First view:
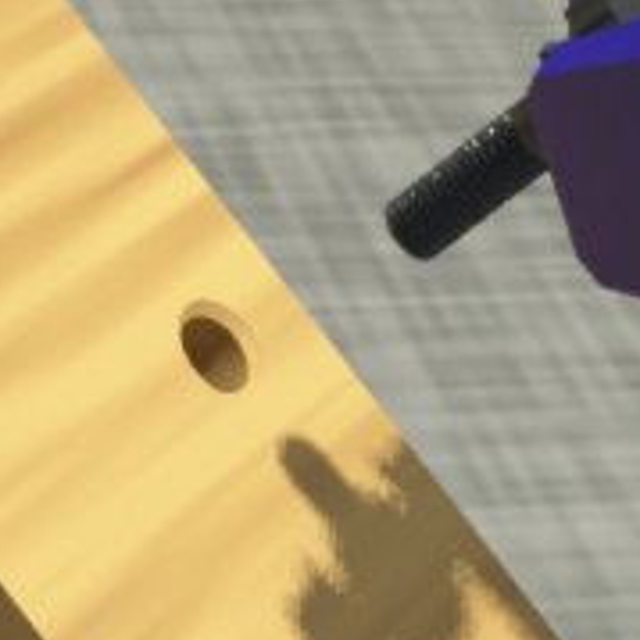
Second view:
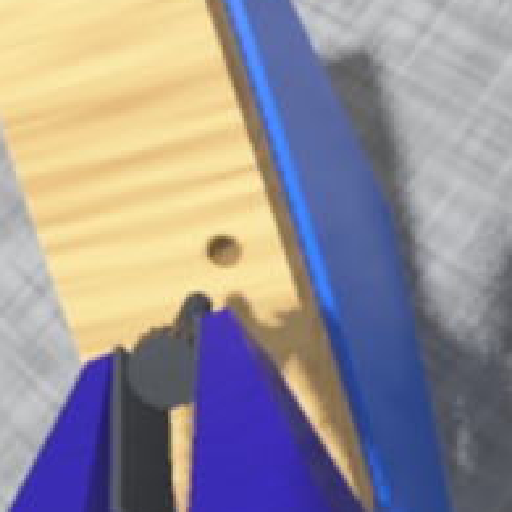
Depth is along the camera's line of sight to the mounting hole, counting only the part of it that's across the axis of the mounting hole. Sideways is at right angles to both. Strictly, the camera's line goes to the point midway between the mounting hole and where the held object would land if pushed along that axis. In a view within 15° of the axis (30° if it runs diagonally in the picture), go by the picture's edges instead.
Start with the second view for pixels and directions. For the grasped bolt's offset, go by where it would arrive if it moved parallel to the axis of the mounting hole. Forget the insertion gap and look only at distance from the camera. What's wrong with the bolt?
Too far from the camera.
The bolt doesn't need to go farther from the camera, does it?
No, it doesn't.
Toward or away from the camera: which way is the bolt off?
Away from the camera
